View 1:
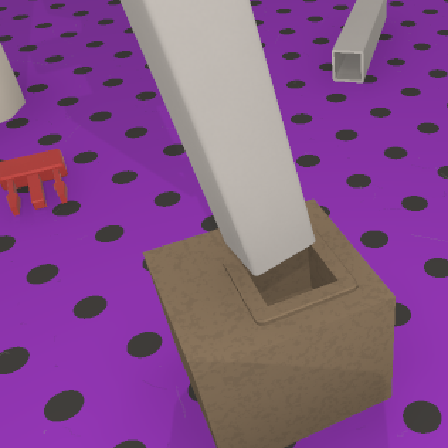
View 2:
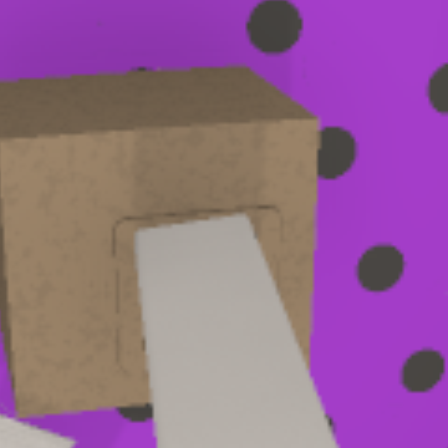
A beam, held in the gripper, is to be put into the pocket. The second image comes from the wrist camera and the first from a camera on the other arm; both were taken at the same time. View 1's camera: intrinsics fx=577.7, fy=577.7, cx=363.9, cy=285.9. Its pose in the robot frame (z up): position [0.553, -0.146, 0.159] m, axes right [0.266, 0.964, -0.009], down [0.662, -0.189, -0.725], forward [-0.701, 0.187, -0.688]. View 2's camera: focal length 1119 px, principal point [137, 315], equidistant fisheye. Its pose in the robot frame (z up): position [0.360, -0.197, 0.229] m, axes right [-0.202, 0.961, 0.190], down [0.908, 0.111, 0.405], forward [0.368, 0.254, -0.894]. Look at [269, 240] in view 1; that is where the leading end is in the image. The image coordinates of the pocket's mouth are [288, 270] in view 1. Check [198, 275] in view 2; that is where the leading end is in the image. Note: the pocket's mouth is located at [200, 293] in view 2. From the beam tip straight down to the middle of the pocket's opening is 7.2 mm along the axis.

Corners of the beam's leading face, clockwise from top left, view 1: [223, 240], [281, 208], [317, 241], [255, 277]
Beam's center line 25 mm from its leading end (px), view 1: [243, 168]
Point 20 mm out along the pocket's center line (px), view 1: [280, 214]
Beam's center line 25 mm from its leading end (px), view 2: [213, 338]
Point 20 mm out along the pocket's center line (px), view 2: [229, 340]
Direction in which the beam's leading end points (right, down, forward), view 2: [-0.04, -0.42, 0.91]
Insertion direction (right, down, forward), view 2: [-0.19, -0.40, 0.89]
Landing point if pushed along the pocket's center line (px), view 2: [188, 260]
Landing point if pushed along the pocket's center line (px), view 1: [272, 260]

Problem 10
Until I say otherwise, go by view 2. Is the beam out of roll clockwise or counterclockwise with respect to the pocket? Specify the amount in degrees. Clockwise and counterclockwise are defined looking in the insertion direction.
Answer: 7° counterclockwise

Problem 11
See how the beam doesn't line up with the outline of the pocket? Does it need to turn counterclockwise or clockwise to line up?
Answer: clockwise

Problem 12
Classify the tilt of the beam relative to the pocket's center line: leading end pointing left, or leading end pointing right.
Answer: Right

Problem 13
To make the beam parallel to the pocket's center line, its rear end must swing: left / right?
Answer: Right

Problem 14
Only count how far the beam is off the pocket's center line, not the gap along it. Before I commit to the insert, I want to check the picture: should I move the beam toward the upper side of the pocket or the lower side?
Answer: Move it toward the lower side in the picture.

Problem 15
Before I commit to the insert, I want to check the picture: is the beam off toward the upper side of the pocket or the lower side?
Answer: It's off toward the upper side in the picture.

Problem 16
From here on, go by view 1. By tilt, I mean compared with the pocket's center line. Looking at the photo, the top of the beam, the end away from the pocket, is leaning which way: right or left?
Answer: left

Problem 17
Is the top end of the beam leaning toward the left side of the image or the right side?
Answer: Left side
